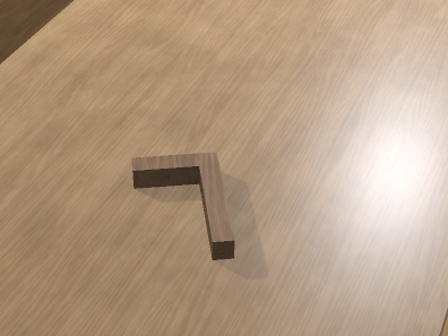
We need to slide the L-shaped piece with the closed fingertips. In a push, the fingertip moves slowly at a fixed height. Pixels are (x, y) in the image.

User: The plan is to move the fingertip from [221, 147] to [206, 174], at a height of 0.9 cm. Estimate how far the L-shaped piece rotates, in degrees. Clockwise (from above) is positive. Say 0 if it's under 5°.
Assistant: 0
